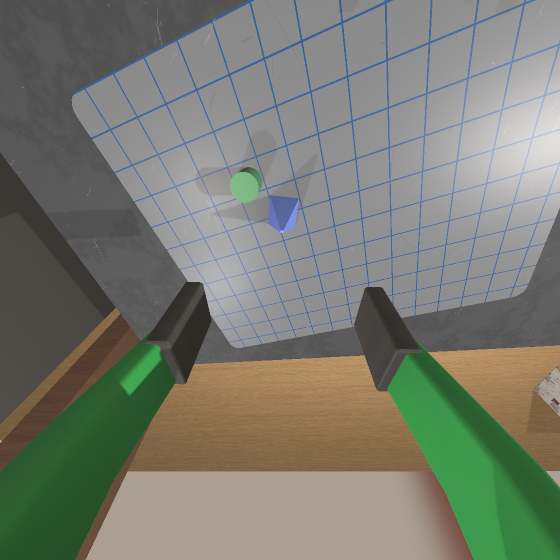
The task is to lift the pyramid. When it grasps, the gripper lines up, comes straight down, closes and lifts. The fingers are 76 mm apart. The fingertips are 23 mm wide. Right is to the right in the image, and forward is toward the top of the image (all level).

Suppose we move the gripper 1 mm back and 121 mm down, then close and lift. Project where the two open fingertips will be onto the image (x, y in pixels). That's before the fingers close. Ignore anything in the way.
(246, 223) and (323, 225)

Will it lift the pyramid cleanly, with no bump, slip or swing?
Yes
